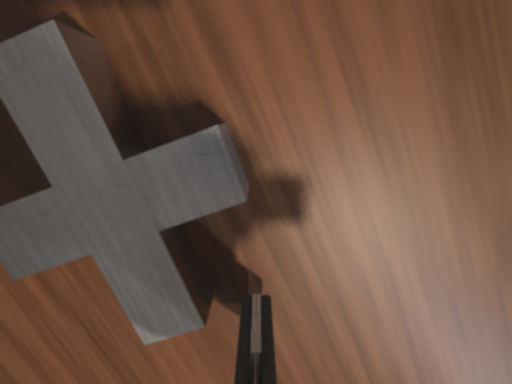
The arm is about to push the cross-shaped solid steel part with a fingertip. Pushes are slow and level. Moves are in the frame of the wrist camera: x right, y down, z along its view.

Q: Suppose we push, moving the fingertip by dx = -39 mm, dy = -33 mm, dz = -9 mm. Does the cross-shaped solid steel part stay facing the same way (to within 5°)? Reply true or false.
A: false

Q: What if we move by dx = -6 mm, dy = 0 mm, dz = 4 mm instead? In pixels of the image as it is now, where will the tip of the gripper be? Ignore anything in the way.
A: (241, 309)

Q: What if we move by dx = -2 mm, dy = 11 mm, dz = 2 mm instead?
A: (251, 340)

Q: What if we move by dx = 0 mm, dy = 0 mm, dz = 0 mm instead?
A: (256, 314)

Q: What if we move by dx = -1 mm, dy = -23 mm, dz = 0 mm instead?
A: (254, 252)
